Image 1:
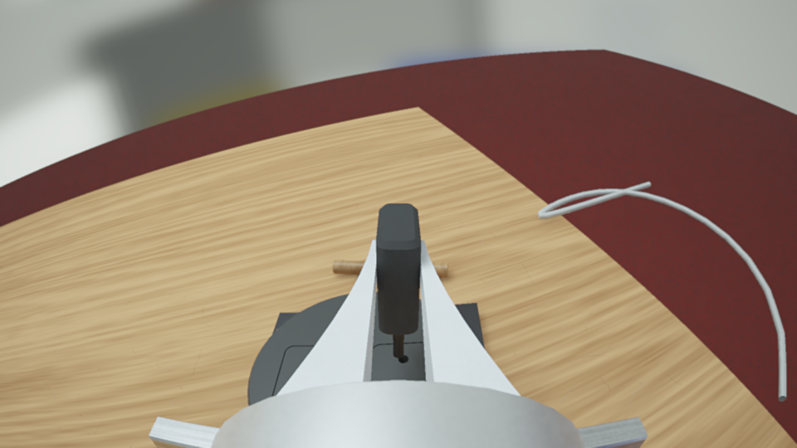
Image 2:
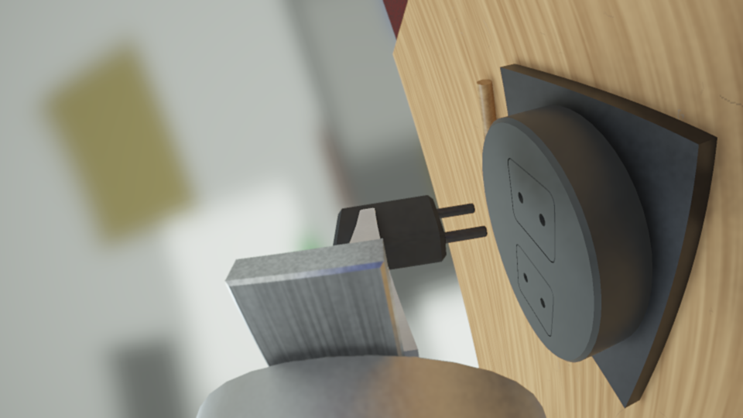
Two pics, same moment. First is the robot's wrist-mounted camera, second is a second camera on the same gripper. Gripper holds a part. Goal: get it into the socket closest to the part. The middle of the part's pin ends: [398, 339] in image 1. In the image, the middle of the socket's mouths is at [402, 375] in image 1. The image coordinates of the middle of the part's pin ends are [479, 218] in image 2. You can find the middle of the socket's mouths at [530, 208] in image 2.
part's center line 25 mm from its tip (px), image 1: [398, 292]
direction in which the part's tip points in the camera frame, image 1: [0.00, 0.89, 0.45]
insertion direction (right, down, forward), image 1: [0.11, 0.84, 0.53]
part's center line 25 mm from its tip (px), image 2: [417, 228]
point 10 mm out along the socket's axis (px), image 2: [508, 215]
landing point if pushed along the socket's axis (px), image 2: [526, 203]
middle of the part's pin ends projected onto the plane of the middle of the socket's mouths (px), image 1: [403, 368]

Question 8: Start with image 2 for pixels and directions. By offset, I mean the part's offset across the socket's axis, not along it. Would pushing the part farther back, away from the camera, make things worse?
Yes

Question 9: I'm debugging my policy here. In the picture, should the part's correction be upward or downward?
Downward

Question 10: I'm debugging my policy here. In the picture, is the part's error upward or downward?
Upward

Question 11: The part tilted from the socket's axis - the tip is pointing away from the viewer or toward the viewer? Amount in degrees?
toward, 1 degree
